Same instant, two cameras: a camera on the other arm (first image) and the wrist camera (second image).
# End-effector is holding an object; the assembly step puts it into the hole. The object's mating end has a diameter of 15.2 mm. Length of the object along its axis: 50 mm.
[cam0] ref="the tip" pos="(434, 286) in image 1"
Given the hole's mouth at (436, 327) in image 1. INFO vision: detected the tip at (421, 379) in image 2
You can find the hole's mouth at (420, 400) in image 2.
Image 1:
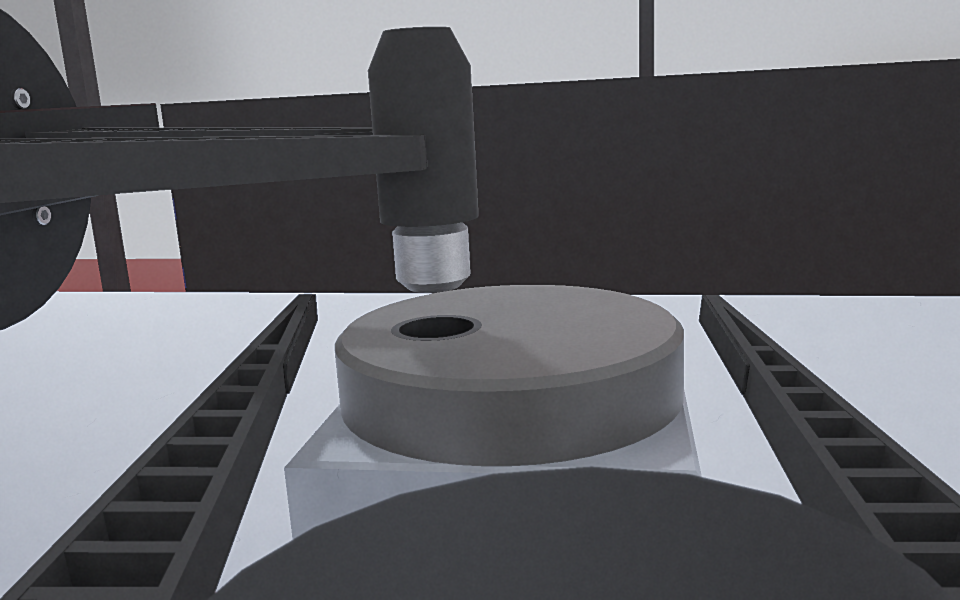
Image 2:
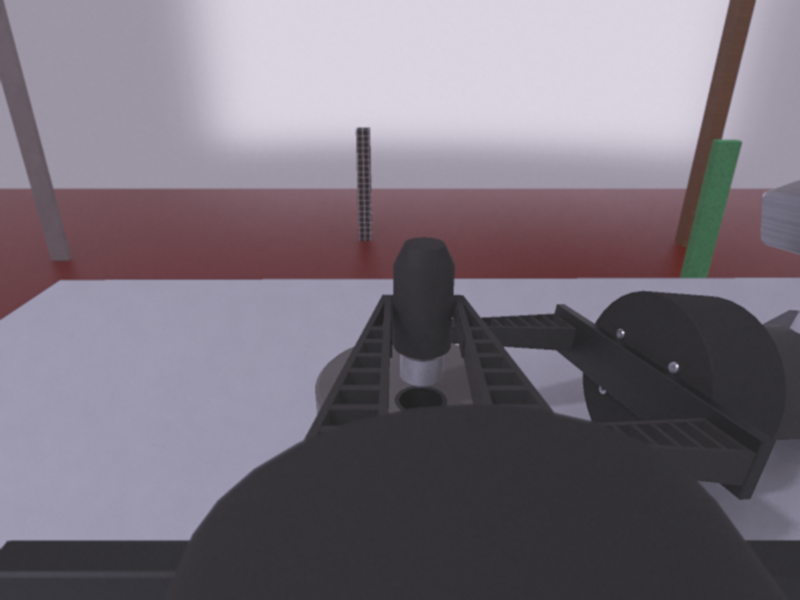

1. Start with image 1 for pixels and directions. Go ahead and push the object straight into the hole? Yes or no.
Yes. It's lined up and straight, so slide it straight in.
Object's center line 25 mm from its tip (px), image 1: (425, 163)
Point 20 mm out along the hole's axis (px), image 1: (429, 231)
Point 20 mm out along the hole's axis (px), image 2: (422, 351)
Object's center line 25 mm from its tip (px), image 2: (422, 315)
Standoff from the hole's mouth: 9 mm
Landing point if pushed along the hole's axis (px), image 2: (420, 400)
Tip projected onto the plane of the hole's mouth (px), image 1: (436, 327)
